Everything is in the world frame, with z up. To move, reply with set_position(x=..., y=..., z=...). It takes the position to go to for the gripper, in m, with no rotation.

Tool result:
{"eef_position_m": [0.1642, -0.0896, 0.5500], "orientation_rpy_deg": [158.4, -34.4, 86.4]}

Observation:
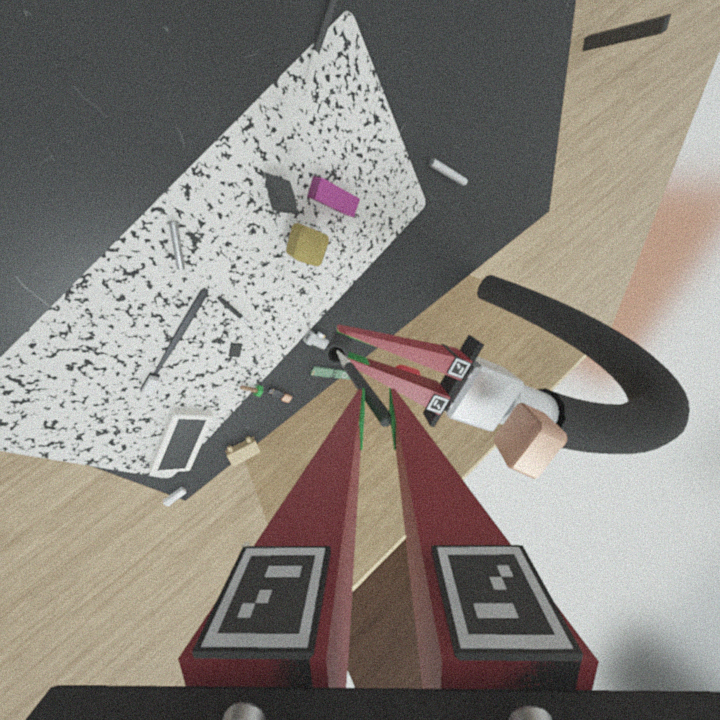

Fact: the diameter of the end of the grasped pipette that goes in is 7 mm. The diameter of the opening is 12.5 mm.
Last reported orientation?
[158.4, -34.4, 86.4]
